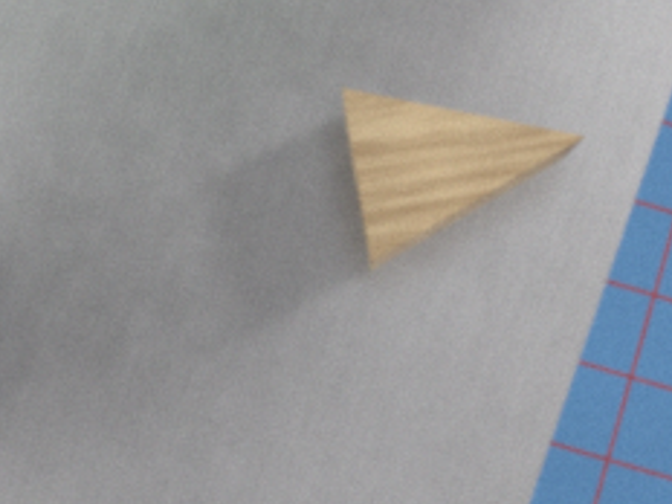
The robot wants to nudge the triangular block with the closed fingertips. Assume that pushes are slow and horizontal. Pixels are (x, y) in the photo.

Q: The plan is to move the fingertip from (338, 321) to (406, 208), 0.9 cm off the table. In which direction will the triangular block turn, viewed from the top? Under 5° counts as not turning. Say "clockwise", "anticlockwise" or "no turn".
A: no turn
